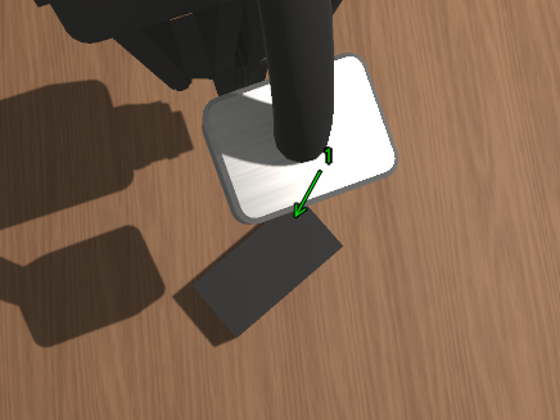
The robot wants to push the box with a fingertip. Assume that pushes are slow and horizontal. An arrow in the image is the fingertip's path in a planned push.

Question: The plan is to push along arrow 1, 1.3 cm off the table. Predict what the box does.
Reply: It slides along with almost no turn.
